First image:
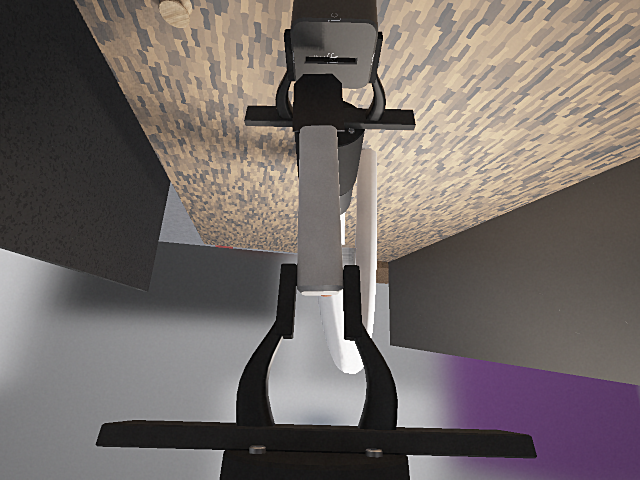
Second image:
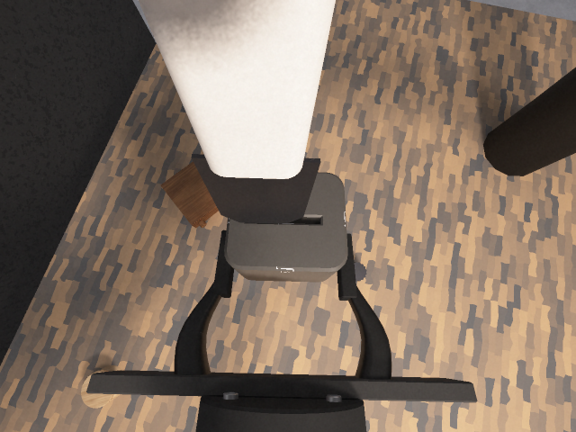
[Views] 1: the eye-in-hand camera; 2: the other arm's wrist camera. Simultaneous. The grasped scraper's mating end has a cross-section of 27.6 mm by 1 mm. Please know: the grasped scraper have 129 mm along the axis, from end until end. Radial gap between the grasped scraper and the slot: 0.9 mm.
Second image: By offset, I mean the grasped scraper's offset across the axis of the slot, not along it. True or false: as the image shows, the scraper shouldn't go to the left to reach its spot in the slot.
True
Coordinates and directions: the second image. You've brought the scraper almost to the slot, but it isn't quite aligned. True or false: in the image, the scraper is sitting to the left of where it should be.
True
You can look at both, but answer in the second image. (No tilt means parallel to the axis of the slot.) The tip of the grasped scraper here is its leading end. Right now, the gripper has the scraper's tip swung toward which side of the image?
Left
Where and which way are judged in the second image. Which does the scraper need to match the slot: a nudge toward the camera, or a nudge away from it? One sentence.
It needs a nudge away from the camera.
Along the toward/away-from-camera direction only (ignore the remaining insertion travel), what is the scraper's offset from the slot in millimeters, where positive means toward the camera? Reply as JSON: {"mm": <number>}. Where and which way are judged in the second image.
{"mm": 3}
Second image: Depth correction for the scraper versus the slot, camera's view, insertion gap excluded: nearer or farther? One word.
farther
